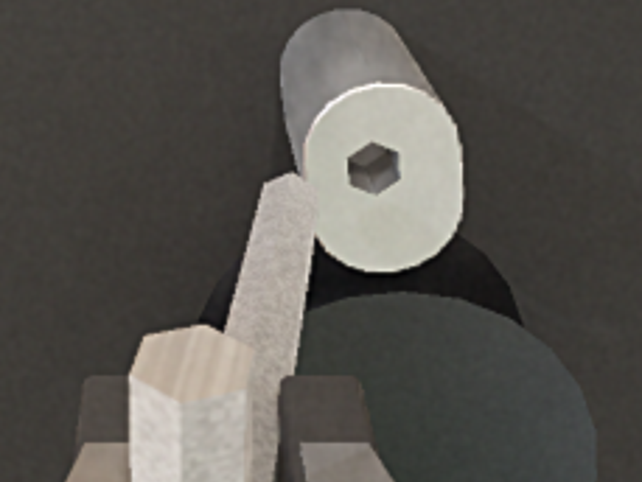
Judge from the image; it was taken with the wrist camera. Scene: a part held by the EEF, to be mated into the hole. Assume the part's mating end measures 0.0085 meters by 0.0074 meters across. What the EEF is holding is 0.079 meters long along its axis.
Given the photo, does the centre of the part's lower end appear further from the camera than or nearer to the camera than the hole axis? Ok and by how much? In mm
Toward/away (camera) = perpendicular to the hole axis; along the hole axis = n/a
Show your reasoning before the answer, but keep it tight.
Tip at [291, 199], hole at [373, 168]
Gap along the axis ≈ 12.1 mm
Pushed straight in, it lands at [282, 161]
Its miss has a component of 33.1 px nearer to the camera
Scale that way ≈ 6.25 px/mm
Offset = 33.1 / 6.25 = 5.3 mm
Answer: nearer, 5.3 mm

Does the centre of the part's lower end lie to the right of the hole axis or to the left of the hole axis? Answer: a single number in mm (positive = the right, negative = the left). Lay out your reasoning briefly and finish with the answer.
Tip at [291, 199], hole at [373, 168]
Gap along the axis ≈ 12.1 mm
Pushed straight in, it lands at [282, 161]
Its miss has a component of 84.7 px to the left
Scale that way ≈ 6.85 px/mm
Offset = 84.7 / 6.85 = 12.4 mm
Answer: -12.4

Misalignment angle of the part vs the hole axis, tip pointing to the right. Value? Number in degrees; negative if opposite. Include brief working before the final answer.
Tip at [291, 199]
50 mm back along its center line: [240, 445]
If it were straight, that would be at [346, 445]
The difference has a component of 101.9 px to the left
At about 10.82 px/mm, that's 101.9 / 10.82 = 9.4 mm
Its rear end leans asin(9.4 / 50) = 11° that way, so its tip points to the right
Answer: 11

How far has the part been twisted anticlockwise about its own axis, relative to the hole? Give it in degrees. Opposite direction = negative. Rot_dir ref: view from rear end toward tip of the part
-7

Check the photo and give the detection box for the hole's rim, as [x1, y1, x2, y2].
[347, 142, 400, 194]

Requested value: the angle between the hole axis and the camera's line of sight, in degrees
27 deg

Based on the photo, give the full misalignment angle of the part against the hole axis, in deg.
11 deg

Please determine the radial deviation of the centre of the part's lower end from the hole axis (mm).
13.4 mm
